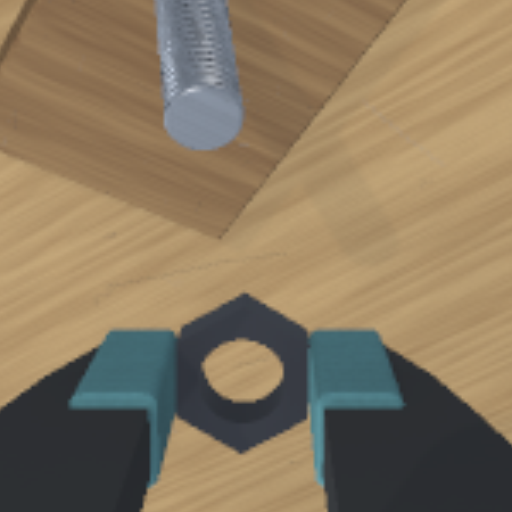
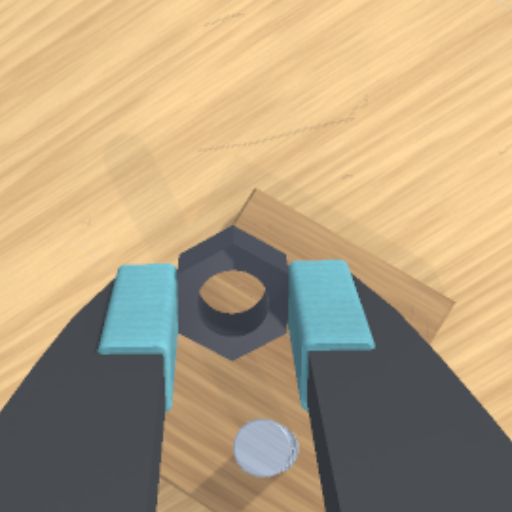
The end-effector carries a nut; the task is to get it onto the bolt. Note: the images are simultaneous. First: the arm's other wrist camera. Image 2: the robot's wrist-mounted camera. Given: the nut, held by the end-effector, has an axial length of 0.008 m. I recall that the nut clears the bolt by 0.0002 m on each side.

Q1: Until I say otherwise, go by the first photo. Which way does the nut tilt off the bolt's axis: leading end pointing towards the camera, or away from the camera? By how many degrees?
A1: Away, 33 degrees
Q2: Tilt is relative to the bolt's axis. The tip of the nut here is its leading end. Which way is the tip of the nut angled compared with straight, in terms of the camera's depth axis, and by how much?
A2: Away from the camera, 33°
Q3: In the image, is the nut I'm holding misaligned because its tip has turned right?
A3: Yes
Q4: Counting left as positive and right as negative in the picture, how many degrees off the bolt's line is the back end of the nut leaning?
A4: 3°
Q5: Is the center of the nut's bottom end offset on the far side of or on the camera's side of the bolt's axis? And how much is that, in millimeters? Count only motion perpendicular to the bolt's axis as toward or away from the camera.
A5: Far side, 25.2 mm
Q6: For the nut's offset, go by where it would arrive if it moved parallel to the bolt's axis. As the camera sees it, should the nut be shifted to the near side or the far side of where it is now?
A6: the near side
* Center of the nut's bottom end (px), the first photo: (244, 362)
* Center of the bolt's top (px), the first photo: (204, 120)
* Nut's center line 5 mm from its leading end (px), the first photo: (243, 373)
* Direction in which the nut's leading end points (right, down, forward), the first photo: [0.00, -0.26, 0.97]
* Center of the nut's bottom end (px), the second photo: (231, 282)
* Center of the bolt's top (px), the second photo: (261, 447)
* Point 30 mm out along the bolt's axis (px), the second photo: (246, 446)
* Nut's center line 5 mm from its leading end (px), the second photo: (232, 294)
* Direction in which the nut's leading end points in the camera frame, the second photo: [0.04, -0.44, 0.90]
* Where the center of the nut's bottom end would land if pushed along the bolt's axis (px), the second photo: (242, 300)
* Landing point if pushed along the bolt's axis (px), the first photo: (232, 268)
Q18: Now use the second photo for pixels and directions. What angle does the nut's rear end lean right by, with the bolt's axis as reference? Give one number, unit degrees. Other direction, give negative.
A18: 6
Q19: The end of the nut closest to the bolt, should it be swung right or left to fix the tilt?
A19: It should be swung right.
